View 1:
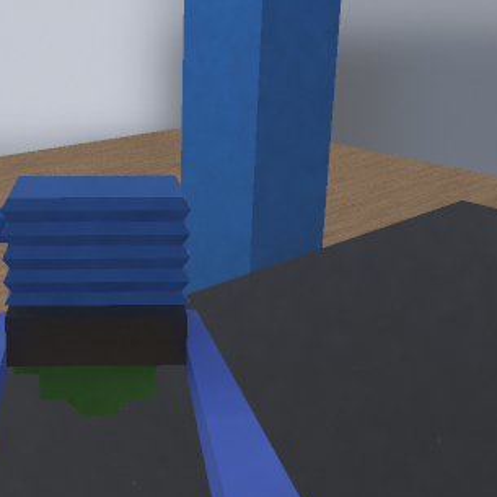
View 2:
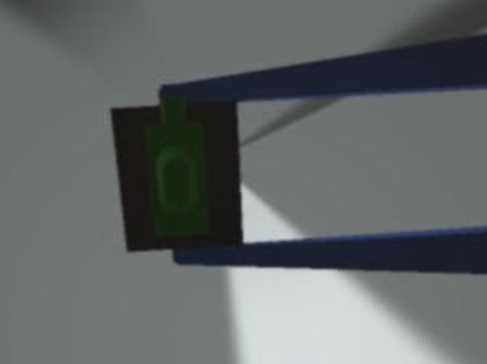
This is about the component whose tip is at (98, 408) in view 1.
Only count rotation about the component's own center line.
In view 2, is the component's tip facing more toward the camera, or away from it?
Toward

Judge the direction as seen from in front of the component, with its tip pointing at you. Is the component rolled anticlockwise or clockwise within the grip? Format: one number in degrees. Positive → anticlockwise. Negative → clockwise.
0.0
